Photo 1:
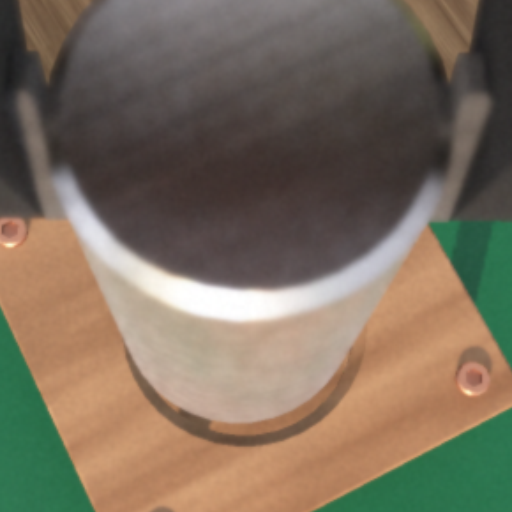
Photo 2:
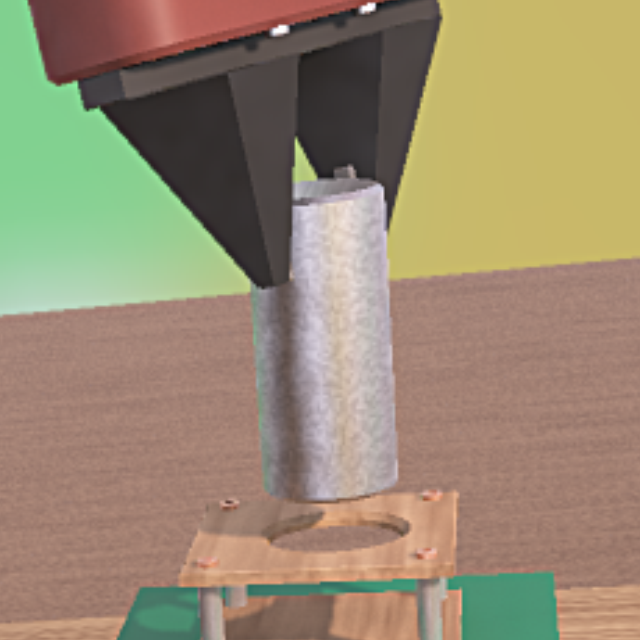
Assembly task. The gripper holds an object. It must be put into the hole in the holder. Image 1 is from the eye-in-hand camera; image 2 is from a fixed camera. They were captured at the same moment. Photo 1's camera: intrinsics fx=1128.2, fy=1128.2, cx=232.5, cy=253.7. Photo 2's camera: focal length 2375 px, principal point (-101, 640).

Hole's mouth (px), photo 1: (244, 322)
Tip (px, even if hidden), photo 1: (238, 307)
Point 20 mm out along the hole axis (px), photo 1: (247, 288)
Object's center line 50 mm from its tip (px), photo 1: (245, 177)
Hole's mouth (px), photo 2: (334, 530)
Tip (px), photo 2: (330, 487)
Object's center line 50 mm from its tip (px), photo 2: (317, 257)
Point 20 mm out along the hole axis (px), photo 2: (329, 441)
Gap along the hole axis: 10 mm
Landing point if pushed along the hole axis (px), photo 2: (333, 532)
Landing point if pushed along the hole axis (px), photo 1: (237, 323)
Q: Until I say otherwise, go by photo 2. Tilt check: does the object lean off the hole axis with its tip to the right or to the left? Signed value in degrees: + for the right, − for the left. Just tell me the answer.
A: 0
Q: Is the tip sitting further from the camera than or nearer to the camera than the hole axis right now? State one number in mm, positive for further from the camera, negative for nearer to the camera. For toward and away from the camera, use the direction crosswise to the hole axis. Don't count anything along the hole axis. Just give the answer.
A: -1
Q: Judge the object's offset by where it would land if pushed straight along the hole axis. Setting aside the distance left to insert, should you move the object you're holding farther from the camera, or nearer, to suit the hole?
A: Farther
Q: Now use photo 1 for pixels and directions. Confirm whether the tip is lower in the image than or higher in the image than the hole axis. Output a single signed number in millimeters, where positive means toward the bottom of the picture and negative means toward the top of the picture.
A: 0
